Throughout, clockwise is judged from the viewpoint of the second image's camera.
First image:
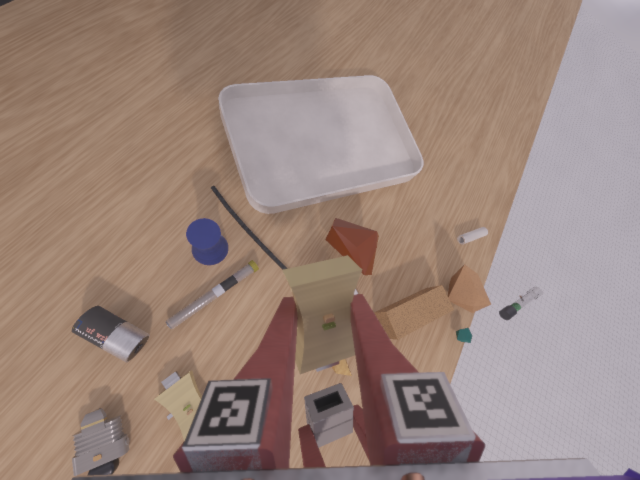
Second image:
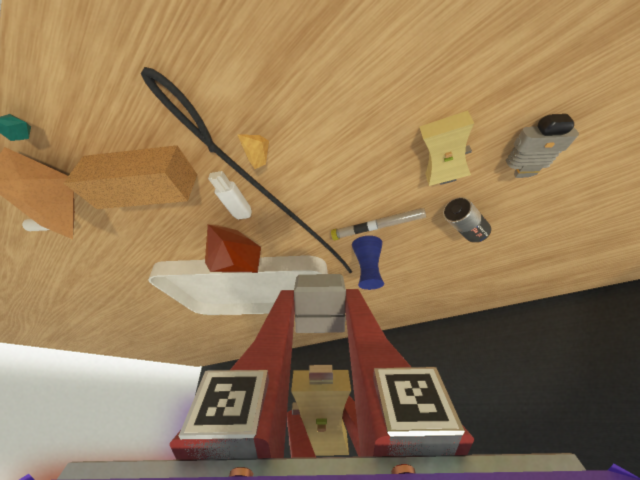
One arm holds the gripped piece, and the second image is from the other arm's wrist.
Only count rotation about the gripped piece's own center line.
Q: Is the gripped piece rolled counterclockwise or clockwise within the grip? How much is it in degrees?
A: 20 degrees clockwise

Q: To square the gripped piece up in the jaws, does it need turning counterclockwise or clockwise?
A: Counterclockwise
